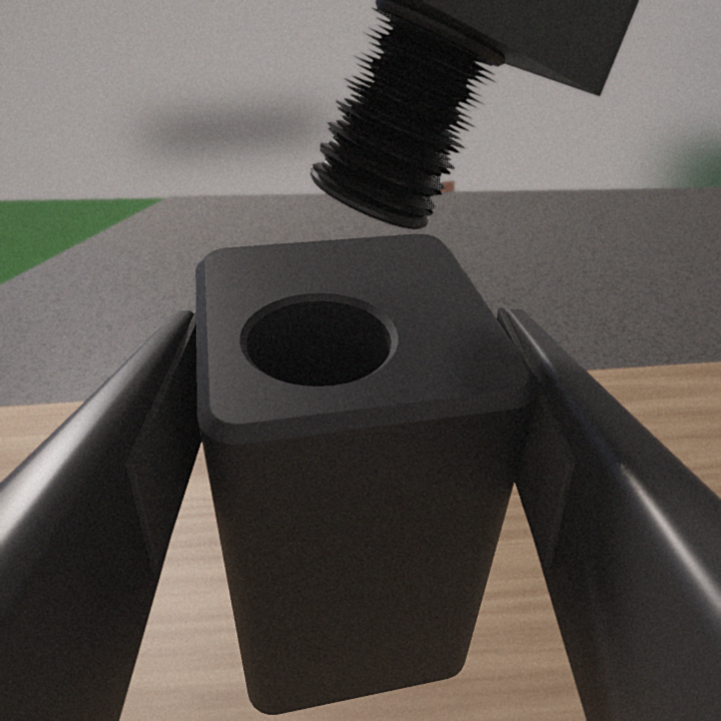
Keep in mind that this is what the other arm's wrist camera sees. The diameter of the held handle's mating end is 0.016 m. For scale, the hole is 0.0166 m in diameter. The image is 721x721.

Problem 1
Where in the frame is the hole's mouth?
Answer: [319, 335]
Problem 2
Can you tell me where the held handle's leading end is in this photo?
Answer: [367, 201]
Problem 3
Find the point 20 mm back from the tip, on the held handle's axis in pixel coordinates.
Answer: [441, 29]
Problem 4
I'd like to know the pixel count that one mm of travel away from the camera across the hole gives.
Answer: 5.1
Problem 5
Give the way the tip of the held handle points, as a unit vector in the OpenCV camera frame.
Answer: [-0.39, 0.82, 0.42]
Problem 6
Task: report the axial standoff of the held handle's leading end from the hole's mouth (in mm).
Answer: 10.5 mm
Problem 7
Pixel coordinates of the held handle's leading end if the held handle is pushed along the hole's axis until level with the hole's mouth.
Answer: [365, 276]
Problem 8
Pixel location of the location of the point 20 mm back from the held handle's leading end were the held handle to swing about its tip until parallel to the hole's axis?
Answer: [375, 15]
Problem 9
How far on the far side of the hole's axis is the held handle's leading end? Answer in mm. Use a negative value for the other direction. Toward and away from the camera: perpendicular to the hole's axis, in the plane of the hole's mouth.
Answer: 13.2
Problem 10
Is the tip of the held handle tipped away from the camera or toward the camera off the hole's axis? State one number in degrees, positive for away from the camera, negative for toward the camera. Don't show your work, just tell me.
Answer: -11
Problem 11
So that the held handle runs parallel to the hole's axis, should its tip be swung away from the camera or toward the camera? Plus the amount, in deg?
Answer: away, 11 degrees
